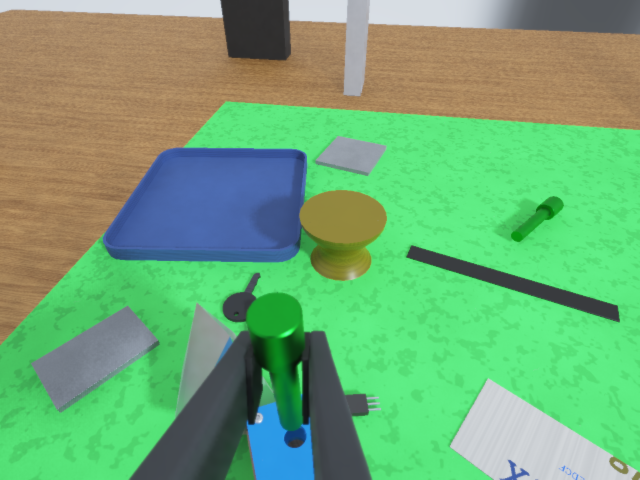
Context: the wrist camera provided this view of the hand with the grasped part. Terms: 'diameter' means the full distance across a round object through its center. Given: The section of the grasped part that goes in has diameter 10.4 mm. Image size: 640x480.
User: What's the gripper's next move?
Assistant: Move the grasped part 0.7 mm to the right and 0.9 mm away from the viewer. Then slide it straight in.
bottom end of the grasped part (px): (291, 418)
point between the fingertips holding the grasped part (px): (283, 360)
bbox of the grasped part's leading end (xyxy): [279, 406, 303, 431]
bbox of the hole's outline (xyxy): [283, 424, 306, 448]
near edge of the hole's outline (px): (296, 448)
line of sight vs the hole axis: 22°
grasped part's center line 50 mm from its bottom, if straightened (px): (284, 353)
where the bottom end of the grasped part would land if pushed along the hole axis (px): (293, 438)
